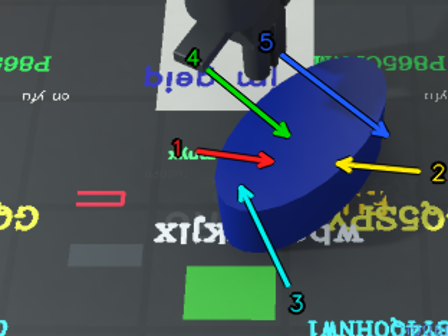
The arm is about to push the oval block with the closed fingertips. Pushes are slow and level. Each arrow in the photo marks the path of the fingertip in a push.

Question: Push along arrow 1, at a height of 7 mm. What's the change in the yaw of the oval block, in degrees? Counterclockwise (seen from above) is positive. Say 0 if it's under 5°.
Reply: 0
